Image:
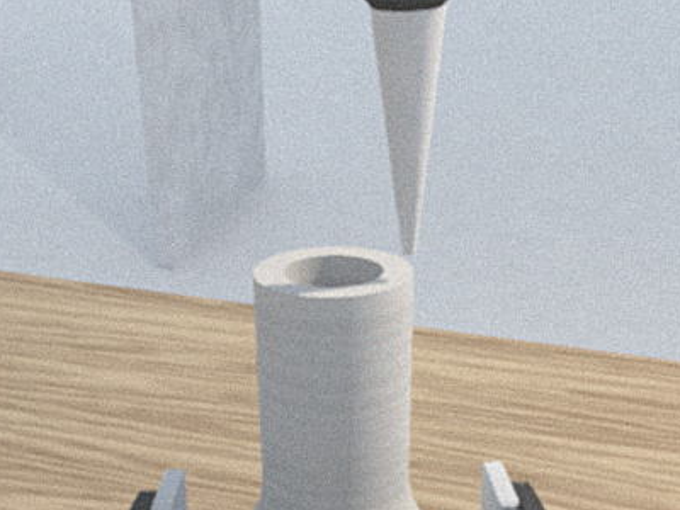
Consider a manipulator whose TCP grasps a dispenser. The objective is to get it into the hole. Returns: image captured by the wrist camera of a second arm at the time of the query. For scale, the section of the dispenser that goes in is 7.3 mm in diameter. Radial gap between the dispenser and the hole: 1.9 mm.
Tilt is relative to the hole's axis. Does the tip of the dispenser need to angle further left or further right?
Further left
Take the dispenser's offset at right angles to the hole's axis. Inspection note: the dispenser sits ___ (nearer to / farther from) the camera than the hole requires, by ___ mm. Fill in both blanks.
Nearer to, 3.0 mm
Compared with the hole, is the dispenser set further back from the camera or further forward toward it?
Further forward
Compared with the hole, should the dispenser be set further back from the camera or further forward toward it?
Further back
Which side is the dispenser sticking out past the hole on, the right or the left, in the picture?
right
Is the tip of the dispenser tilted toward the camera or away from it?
away
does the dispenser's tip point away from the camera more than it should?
yes
